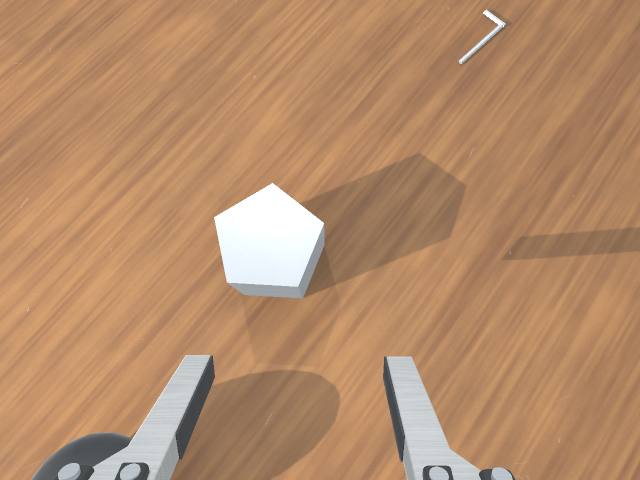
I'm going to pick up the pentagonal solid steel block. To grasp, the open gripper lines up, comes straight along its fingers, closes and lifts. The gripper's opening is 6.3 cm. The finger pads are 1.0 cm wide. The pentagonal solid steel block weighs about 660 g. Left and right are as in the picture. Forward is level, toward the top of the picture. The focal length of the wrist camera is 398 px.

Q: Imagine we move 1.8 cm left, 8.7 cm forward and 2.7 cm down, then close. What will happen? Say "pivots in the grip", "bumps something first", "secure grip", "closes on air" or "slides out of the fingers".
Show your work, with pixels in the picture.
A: Open fingertips: (205, 181) and (332, 181)
Their height above the table: 4.9 cm
Way in: clear.
Between the pads: nothing. They close 0.5 cm short of it.
Answer: closes on air

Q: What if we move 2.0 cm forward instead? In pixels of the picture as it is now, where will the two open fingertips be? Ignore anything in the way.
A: (217, 312) and (381, 313)

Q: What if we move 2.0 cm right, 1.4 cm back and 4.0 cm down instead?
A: (279, 395) and (417, 396)

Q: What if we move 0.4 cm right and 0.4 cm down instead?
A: (227, 365) and (393, 367)

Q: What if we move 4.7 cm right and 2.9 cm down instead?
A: (336, 364) and (480, 365)

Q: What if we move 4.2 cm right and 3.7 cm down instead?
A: (326, 363) and (463, 364)

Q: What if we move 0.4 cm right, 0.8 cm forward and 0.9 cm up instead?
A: (220, 342) and (396, 343)

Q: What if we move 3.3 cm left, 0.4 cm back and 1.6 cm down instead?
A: (142, 375) and (296, 376)
